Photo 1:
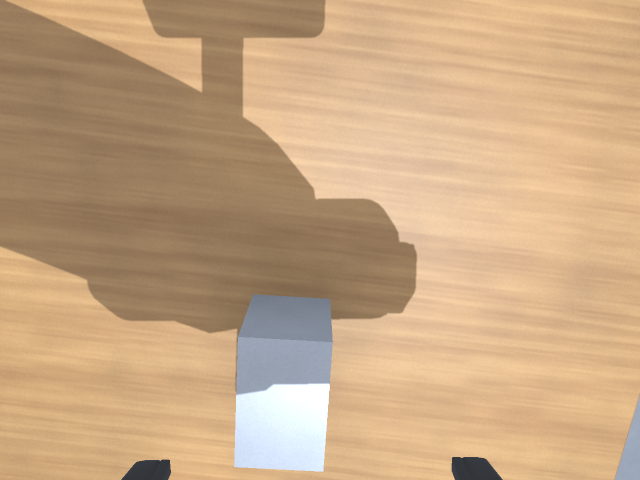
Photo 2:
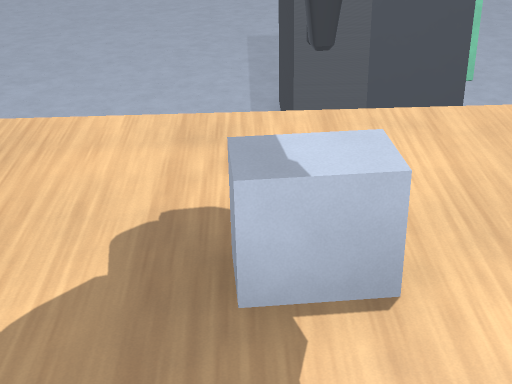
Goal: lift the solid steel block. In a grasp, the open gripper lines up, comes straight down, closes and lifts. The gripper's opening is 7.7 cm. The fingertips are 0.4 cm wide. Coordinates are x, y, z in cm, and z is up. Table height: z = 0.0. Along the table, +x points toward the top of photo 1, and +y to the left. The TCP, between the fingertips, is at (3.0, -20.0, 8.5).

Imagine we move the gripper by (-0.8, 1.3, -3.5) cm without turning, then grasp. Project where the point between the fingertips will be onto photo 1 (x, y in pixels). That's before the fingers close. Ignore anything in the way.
(275, 417)

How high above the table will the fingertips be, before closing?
5.0 cm

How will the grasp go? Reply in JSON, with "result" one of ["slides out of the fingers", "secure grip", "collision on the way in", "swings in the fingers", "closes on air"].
{"result": "closes on air"}
